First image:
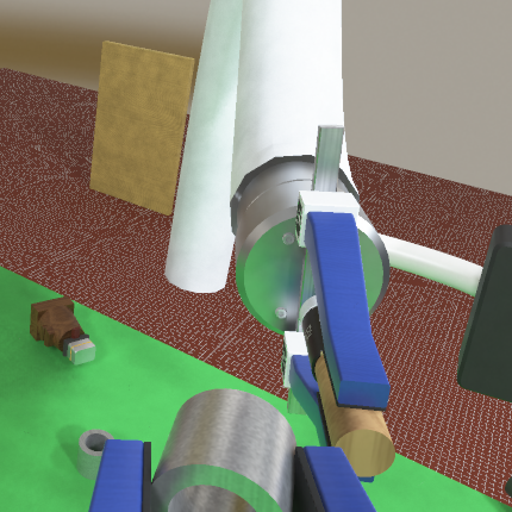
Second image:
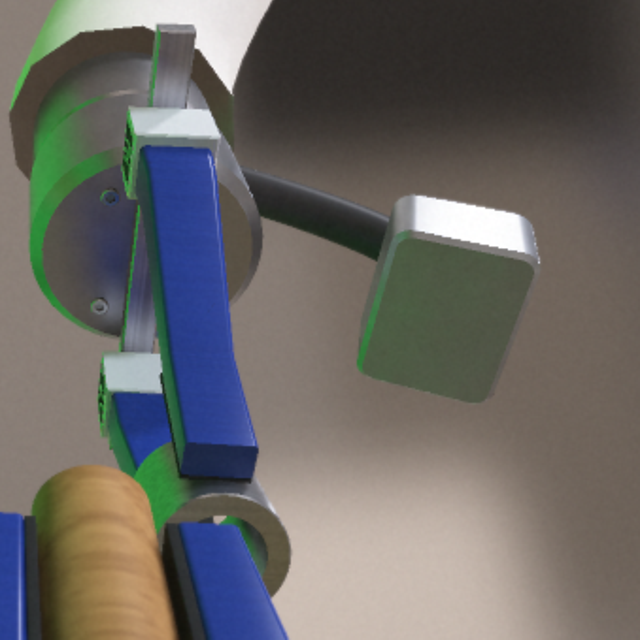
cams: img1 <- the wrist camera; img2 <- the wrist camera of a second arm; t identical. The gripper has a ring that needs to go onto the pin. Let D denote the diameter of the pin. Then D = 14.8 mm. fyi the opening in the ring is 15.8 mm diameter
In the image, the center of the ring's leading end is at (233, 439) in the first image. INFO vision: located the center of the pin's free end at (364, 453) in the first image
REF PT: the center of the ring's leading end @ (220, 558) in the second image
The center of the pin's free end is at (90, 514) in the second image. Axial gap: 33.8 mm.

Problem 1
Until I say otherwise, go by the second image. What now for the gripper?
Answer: Tilt the ring's back end 3.5 degrees to the right and 7.7 degrees nearer to the camera, pivoting on its leading end. Move the ring 17 mm to the left and 40 mm nearer to the camera. Then push it straight on.

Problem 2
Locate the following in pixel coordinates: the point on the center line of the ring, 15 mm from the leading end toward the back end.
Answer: (200, 510)

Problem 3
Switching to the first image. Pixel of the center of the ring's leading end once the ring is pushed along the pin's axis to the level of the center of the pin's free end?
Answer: (233, 348)
